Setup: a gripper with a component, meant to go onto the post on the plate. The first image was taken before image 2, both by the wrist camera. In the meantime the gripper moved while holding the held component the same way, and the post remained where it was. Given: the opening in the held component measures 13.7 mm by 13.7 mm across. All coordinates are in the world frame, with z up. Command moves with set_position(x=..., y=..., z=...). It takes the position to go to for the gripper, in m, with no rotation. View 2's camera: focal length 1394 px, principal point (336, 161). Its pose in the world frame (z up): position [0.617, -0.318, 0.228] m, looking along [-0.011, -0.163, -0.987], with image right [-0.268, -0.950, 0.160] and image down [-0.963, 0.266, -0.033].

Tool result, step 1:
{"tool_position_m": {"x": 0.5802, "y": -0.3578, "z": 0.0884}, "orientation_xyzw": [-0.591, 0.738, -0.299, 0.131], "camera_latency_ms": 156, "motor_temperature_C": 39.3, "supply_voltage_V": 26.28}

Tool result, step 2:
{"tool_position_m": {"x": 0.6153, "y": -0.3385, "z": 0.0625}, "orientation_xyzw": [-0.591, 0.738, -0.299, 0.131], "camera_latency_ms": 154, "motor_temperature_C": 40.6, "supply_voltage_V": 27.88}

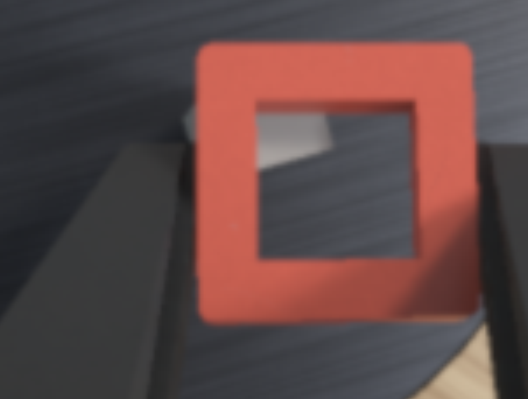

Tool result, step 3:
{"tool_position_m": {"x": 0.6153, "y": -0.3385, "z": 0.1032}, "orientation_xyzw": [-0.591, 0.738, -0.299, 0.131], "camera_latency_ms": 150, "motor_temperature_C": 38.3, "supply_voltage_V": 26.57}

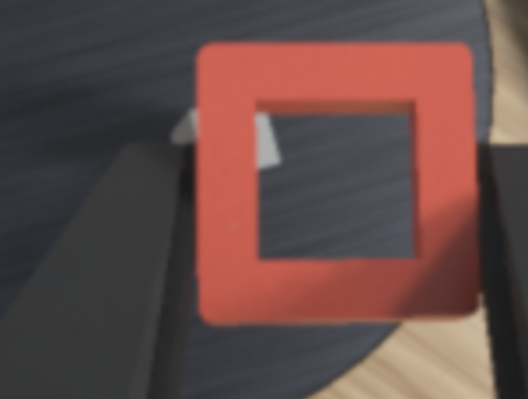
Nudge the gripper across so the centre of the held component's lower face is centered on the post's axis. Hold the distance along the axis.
set_position(x=0.6232, y=-0.3358, z=0.1032)

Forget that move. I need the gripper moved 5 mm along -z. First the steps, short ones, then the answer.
Now at {"x": 0.6153, "y": -0.3385, "z": 0.1032}
Move by {"x": 0.0000, "y": 0.0000, "z": -0.0050}
x: 0.6153 + 0.0000 = 0.6153
y: -0.3385 + 0.0000 = -0.3385
z: 0.1032 - 0.0050 = 0.0982
=> set_position(x=0.6153, y=-0.3385, z=0.0982)
